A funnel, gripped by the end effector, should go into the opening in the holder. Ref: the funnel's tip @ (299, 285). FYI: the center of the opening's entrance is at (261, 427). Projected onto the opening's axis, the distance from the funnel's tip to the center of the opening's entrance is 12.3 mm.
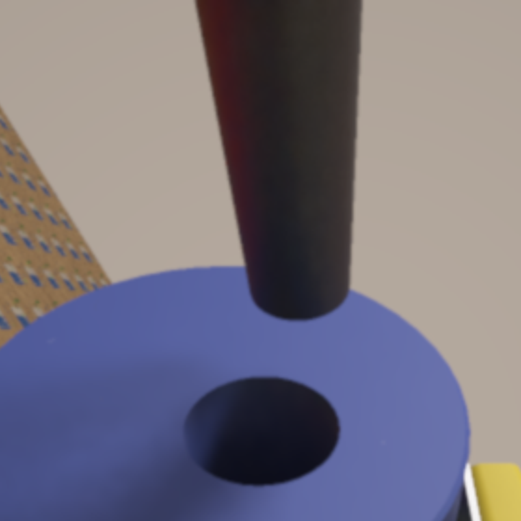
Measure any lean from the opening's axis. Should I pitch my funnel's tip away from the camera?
No.
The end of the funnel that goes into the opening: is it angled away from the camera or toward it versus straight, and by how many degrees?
Away from the camera, 7°
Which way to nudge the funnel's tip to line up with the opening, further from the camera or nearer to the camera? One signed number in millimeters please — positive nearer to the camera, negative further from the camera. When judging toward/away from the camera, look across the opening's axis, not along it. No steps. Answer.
10
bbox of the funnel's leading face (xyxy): [249, 253, 350, 321]
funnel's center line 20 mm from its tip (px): (288, 124)
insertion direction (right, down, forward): [-0.01, 0.70, 0.71]
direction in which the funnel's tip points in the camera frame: [0.04, 0.61, 0.79]
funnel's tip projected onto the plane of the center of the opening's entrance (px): (300, 369)
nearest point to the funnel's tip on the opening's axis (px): (257, 343)
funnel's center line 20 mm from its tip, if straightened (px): (299, 111)
